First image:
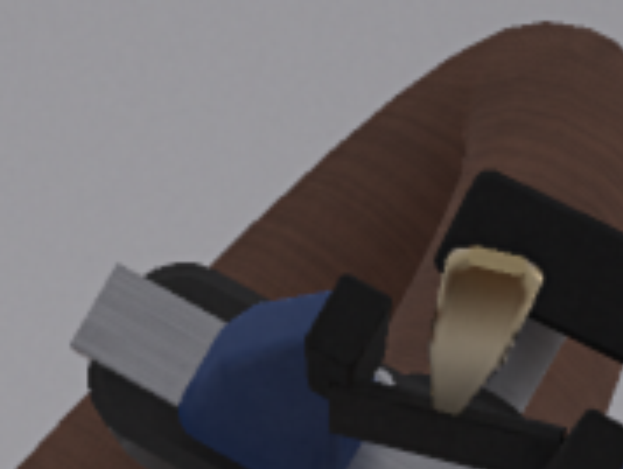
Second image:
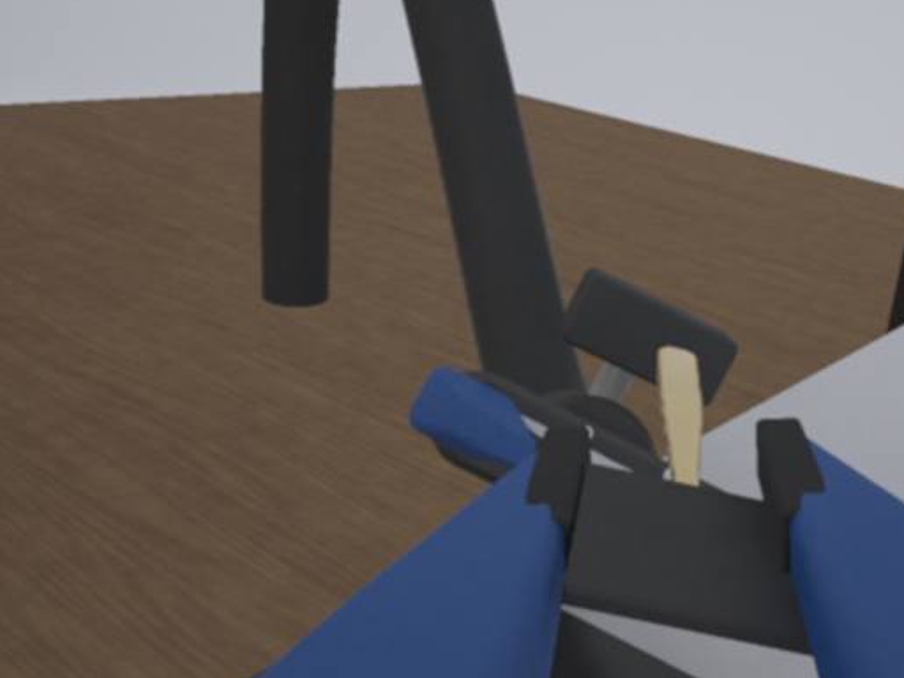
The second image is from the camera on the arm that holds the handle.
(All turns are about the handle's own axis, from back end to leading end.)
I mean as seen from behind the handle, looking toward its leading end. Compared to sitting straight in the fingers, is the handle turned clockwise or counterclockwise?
Clockwise

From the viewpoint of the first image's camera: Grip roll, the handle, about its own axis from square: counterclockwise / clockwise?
Counterclockwise

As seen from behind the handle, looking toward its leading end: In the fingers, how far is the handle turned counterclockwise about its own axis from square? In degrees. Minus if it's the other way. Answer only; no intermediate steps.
-16

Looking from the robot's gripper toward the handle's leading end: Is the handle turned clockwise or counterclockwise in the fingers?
Clockwise

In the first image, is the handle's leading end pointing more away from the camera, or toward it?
Toward
